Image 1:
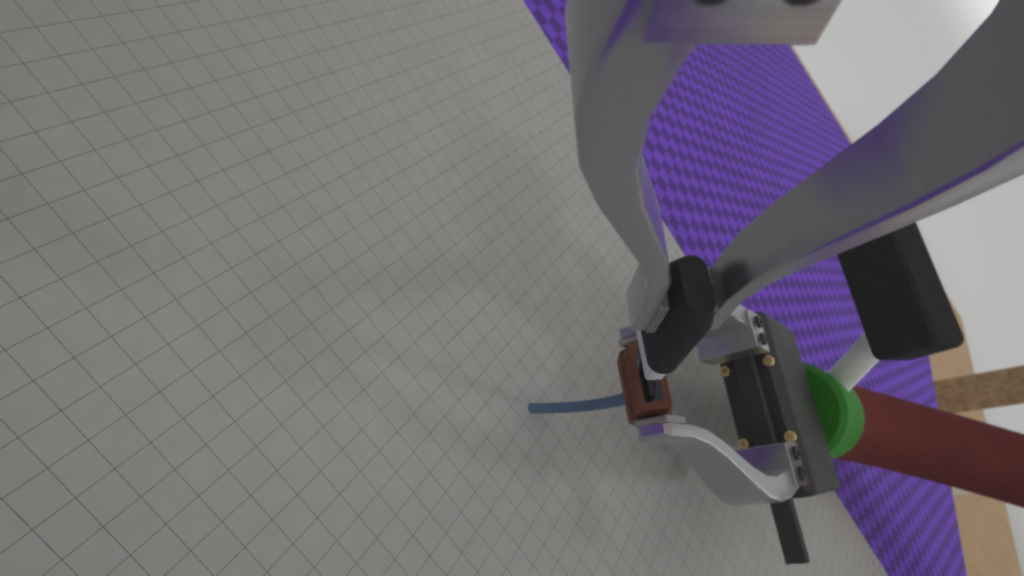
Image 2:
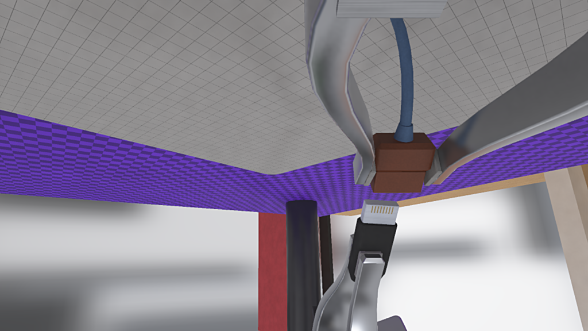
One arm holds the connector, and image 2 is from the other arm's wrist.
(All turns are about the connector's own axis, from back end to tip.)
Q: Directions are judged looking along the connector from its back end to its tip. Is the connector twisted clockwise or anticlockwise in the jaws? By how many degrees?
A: Anticlockwise, 3.4°
